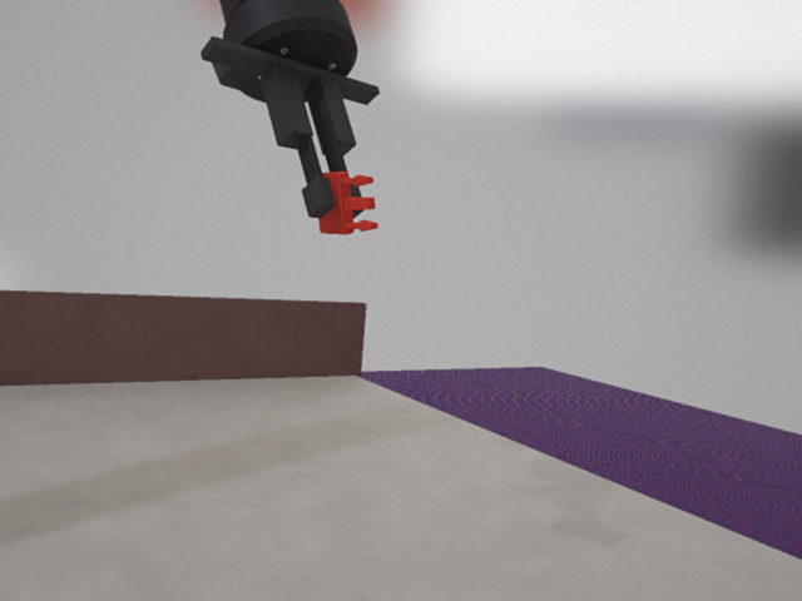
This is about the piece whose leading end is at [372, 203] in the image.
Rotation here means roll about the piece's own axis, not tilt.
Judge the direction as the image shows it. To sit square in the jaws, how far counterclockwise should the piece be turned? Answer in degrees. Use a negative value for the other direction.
-14.1
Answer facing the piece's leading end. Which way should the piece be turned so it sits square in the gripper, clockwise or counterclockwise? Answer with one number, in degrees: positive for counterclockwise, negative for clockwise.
-14.1
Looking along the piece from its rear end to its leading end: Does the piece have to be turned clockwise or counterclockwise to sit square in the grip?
counterclockwise
